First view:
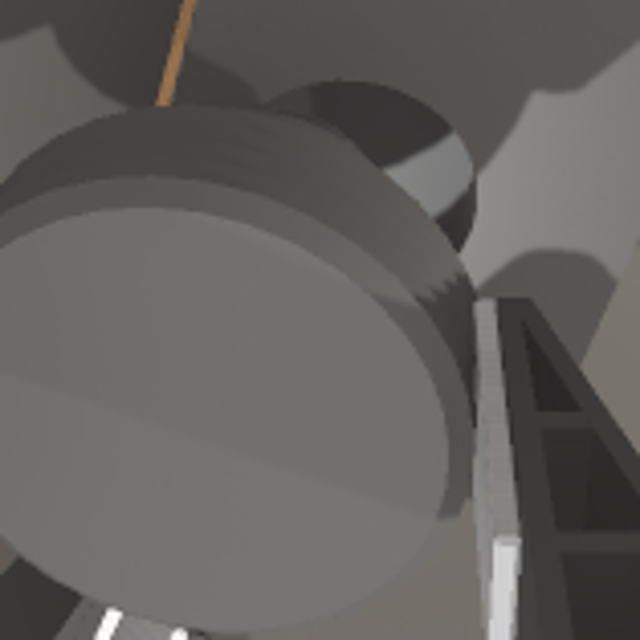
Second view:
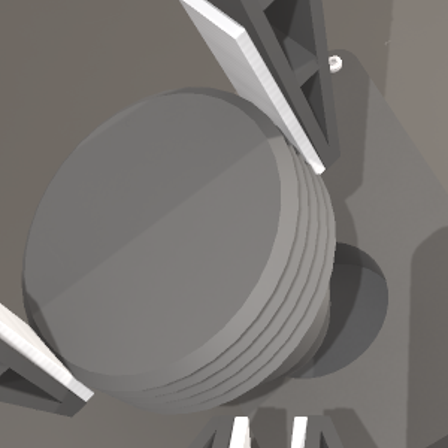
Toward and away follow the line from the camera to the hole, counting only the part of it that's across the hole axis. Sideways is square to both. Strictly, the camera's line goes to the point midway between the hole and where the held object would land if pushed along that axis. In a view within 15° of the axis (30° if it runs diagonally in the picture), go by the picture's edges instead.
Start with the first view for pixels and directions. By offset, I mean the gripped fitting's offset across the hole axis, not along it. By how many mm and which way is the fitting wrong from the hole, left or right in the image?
8.5 mm left
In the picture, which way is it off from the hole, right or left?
left
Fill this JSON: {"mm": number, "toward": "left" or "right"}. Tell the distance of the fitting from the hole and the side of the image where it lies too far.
{"mm": 8.5, "toward": "left"}
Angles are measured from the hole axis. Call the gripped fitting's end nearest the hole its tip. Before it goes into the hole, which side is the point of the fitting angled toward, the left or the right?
It's angled toward the right.
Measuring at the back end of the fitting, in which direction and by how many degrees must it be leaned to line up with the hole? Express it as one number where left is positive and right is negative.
-9°
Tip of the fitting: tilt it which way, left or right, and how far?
9° to the left
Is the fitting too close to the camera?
Yes.
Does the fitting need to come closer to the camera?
No.
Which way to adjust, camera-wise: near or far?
Far.
